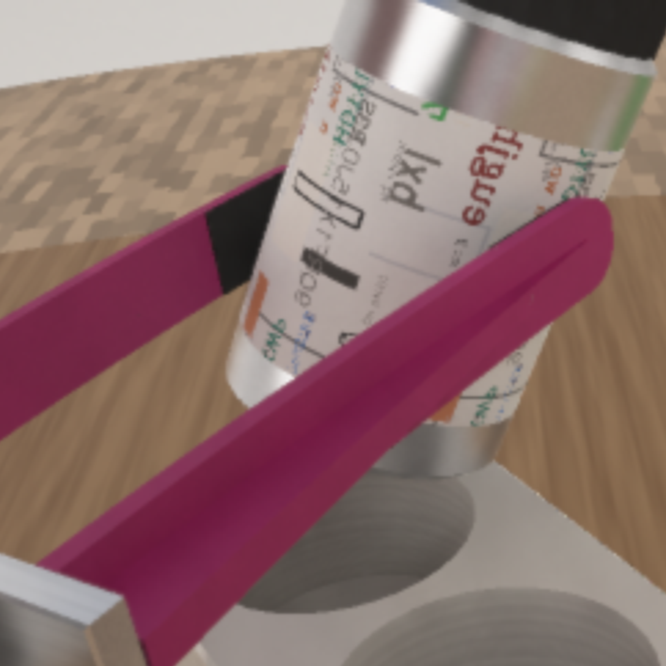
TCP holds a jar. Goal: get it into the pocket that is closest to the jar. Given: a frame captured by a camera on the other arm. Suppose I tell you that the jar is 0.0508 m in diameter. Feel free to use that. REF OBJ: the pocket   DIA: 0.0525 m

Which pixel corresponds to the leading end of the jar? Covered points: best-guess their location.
[360, 411]
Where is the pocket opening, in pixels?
[334, 528]
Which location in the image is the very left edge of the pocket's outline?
[195, 558]
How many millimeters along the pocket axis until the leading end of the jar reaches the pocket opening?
21.7 mm
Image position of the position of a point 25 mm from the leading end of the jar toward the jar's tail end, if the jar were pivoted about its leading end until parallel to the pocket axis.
[336, 284]
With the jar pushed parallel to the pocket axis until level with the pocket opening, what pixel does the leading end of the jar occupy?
[379, 513]
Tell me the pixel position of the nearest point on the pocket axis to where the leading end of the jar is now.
[312, 426]
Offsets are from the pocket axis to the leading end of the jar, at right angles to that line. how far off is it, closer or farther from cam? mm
farther, 2.0 mm
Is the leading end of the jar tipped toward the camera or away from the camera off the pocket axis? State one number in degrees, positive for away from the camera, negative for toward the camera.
-1
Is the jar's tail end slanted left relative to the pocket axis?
no
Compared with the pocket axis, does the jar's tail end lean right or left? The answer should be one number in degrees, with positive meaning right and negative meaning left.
27
